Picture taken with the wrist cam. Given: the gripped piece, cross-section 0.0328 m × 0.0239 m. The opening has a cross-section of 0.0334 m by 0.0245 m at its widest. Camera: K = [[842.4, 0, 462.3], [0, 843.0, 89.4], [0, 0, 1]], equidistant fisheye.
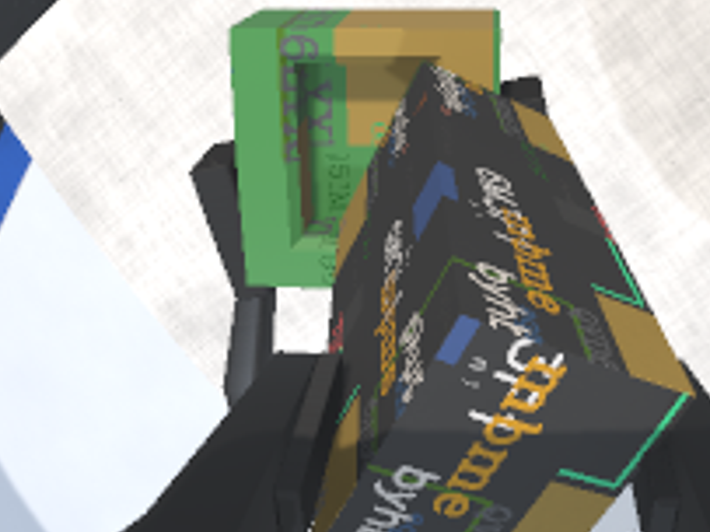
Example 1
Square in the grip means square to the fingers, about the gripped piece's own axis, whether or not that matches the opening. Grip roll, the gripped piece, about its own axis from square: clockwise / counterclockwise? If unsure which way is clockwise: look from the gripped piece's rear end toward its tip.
clockwise
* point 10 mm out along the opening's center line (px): [353, 176]
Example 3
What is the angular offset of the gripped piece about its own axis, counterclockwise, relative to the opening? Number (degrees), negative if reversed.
-26.5
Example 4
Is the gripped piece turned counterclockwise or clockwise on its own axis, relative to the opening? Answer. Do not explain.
clockwise
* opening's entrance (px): [362, 157]
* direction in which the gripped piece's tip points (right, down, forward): [-0.09, -0.31, 0.95]
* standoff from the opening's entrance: 7.2 mm
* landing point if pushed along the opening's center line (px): [445, 158]
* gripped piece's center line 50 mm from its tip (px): [470, 341]
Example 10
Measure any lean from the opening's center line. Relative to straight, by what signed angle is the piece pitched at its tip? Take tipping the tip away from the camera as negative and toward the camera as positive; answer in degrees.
+1.8°
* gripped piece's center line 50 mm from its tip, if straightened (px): [420, 317]
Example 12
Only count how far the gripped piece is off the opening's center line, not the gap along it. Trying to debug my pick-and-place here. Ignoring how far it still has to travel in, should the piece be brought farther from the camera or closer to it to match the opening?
Farther
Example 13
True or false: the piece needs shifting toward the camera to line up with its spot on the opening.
False
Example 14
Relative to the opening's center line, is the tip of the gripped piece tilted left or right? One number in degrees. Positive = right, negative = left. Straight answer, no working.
-7.4
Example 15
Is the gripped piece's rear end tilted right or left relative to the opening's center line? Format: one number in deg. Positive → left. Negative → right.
-7.4
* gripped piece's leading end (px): [442, 172]
